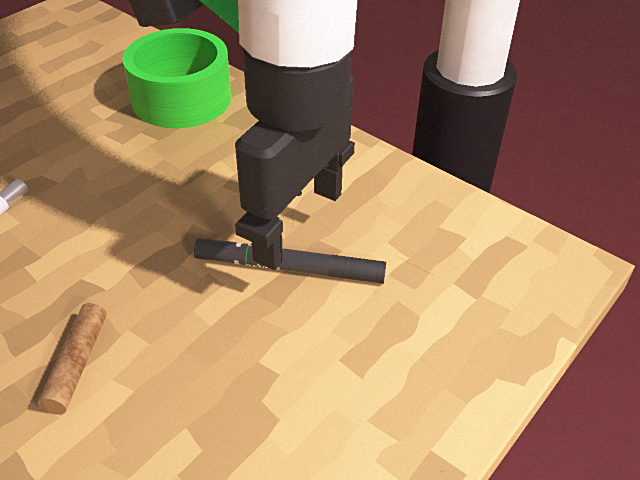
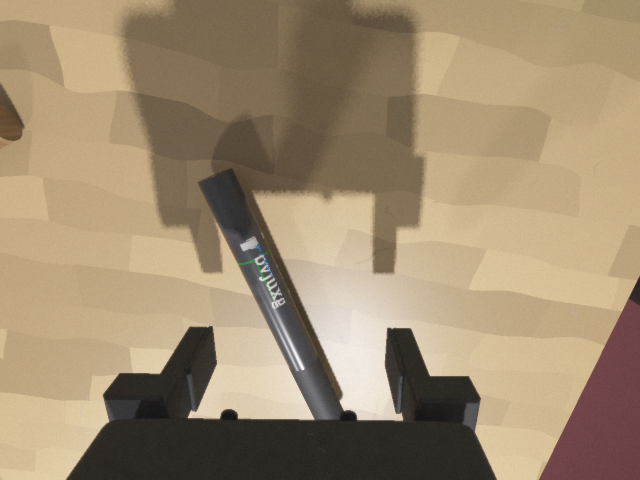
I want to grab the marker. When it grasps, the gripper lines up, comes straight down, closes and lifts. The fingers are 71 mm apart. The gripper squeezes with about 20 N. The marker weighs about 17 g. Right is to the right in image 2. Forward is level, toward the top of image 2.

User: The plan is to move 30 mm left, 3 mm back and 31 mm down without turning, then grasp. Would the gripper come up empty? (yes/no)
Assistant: no
